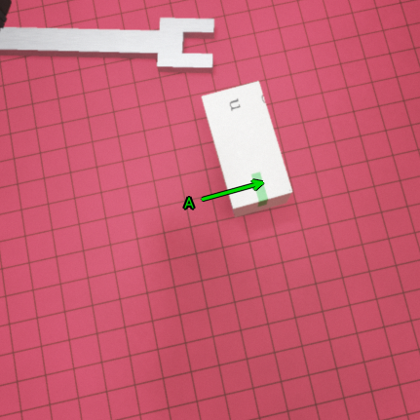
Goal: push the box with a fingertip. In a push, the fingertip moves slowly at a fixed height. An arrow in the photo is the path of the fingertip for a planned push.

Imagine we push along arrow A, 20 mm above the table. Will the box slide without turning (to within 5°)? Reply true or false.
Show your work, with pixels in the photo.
The push goes from (202, 199) to (261, 182).
In the photo, it goes mostly right.
The center of mass is at (246, 152).
The push's line passes below the center of mass.
Pushing right, below the center of mass, turns it counterclockwise.
Answer: false
